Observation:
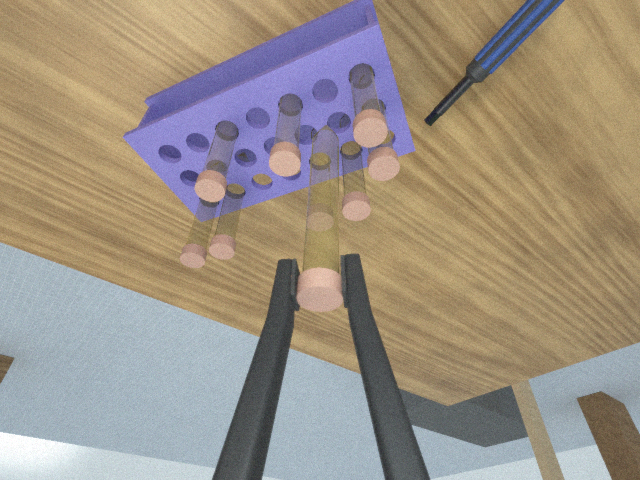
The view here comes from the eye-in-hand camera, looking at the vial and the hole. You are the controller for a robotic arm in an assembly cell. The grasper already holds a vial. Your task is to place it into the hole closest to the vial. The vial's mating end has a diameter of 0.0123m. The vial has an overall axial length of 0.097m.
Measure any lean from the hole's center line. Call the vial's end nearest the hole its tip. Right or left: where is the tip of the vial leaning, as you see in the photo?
right
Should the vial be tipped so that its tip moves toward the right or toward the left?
Its tip should move toward the left.
